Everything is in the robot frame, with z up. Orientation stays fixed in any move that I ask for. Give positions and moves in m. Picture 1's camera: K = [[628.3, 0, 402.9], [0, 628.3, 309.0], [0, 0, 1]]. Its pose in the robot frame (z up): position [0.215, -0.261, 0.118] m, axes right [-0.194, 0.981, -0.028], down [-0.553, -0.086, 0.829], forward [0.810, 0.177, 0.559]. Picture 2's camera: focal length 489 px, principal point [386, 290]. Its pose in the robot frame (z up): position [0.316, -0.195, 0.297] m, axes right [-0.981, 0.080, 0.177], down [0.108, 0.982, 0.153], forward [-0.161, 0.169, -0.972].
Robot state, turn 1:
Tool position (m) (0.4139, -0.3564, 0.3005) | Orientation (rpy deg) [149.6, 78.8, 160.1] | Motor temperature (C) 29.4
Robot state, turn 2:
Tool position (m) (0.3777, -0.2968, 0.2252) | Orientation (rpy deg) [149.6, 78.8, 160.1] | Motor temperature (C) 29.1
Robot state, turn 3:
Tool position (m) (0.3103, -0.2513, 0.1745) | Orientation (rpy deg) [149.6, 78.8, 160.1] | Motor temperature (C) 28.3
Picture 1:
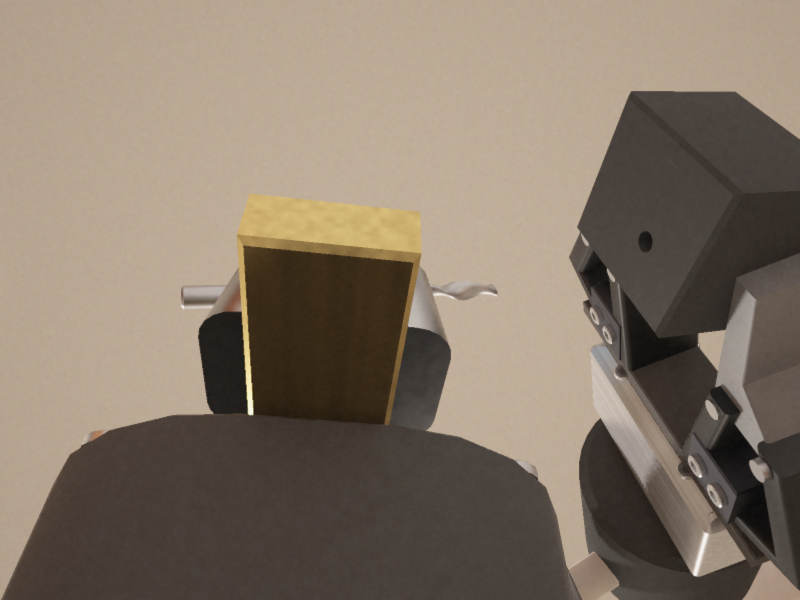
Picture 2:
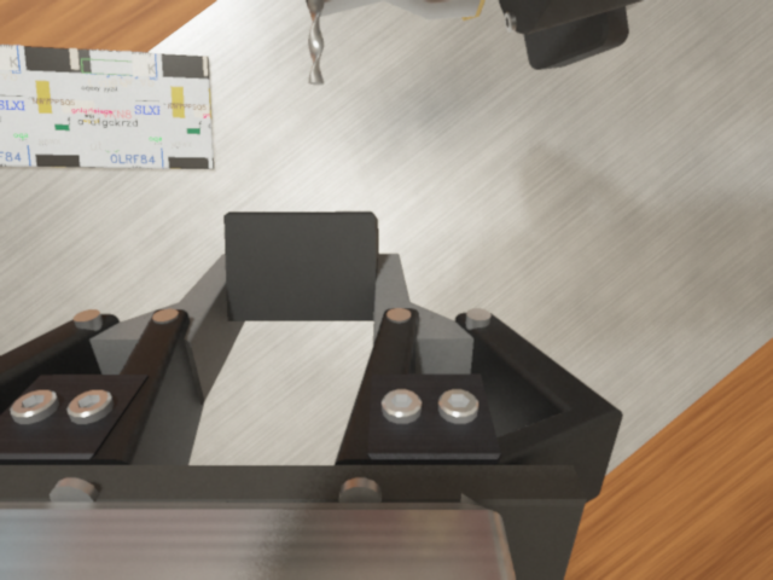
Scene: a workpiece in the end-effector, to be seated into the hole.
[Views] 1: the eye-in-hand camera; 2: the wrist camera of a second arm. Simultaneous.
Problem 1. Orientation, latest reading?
[149.6, 78.8, 160.1]

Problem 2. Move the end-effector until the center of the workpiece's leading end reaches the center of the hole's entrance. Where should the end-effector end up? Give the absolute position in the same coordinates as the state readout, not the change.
(0.3109, -0.2222, 0.1670)

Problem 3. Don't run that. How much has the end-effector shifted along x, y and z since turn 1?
(-0.1036, 0.1051, -0.1260)
